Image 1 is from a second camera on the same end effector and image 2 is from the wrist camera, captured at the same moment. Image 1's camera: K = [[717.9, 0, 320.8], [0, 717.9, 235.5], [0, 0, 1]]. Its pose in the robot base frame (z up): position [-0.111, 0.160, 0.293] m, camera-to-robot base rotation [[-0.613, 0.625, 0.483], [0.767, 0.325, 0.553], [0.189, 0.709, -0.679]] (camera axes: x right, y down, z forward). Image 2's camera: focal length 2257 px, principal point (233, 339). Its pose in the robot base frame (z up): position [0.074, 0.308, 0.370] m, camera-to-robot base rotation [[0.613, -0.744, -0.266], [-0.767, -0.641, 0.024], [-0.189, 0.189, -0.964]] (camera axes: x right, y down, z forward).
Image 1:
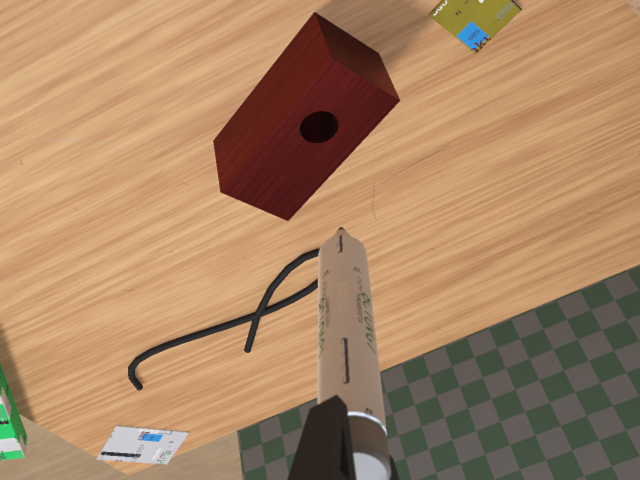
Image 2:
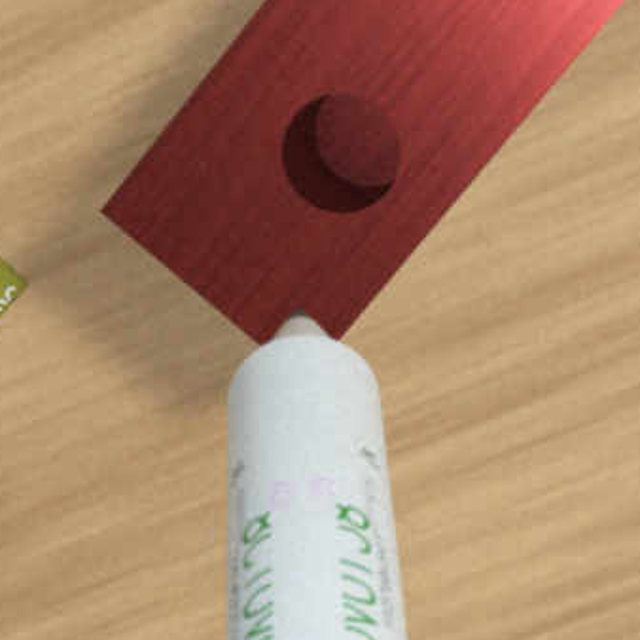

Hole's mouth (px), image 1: (319, 127)
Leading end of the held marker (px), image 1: (341, 228)
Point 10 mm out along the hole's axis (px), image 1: (323, 141)
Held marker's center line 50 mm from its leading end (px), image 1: (345, 305)
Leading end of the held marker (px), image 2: (299, 315)
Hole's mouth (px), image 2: (341, 153)
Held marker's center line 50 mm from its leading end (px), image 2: (312, 558)
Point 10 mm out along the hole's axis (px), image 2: (331, 161)
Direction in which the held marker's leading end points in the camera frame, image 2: [0.00, -0.48, 0.88]
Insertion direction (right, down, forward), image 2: [0.19, -0.19, 0.96]
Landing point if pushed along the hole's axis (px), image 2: (379, 225)
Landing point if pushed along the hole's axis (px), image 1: (306, 109)
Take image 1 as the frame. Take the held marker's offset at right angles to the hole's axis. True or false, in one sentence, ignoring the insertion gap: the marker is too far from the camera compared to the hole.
False, it is not too far from the camera.
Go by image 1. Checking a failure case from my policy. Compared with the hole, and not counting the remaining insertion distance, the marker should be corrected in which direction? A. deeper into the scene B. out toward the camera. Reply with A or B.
A
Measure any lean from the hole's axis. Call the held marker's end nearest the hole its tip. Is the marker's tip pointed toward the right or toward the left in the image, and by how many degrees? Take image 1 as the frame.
Toward the right, 6°
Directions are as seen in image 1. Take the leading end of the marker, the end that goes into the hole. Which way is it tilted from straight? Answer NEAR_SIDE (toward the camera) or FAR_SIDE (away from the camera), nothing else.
FAR_SIDE
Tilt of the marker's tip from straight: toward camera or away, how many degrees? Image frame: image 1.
Away, 20°
